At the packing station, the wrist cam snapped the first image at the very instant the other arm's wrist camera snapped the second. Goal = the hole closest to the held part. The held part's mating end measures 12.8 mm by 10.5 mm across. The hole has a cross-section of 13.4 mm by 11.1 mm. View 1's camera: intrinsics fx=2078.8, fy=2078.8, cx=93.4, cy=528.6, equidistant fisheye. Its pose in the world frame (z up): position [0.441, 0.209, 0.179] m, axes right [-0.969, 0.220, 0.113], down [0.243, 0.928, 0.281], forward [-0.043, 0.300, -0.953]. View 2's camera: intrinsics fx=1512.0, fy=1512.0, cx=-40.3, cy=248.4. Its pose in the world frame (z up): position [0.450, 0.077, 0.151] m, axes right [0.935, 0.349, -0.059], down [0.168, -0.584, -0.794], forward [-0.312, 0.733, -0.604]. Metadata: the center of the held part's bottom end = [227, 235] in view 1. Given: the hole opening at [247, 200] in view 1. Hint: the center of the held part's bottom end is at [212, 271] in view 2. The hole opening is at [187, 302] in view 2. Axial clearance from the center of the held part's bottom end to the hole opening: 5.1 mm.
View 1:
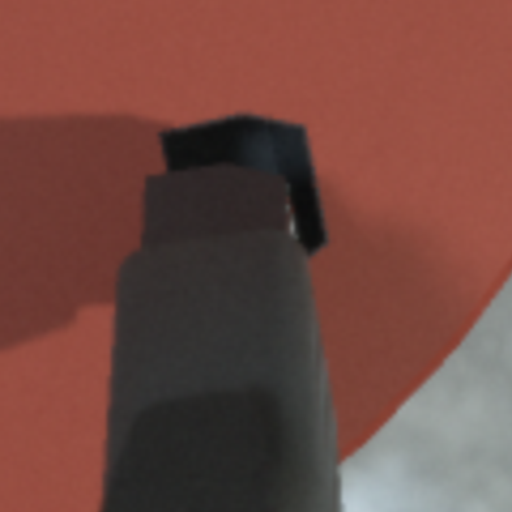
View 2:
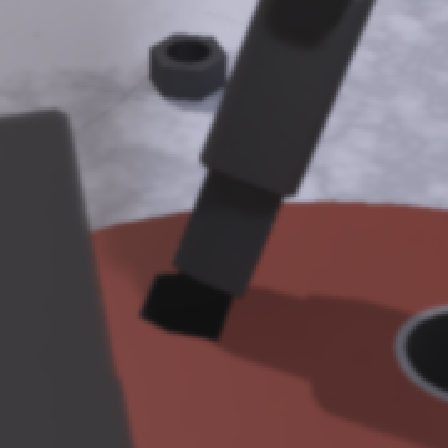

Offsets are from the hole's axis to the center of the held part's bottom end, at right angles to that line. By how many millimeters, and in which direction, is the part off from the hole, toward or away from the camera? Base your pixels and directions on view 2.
0.8 mm away from the camera
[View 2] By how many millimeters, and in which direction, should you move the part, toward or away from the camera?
0.8 mm toward the camera
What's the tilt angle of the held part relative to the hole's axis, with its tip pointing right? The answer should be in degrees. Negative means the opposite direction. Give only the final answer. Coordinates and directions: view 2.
-17.3
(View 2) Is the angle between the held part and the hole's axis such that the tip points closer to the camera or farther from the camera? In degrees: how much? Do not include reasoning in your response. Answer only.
Closer, 18.0°
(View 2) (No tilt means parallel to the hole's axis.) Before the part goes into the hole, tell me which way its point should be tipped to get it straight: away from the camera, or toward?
Away
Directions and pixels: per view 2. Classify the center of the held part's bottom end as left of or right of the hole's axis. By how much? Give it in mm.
Right, 3.1 mm
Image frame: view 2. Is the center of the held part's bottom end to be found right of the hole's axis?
Yes
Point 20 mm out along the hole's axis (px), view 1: [300, 237]
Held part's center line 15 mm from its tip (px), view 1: [229, 344]
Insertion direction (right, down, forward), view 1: [-0.11, -0.28, 0.95]
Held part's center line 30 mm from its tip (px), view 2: [292, 66]
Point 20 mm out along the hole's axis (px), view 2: [192, 183]
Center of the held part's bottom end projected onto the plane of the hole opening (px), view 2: [210, 300]
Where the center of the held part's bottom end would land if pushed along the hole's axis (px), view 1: [216, 225]
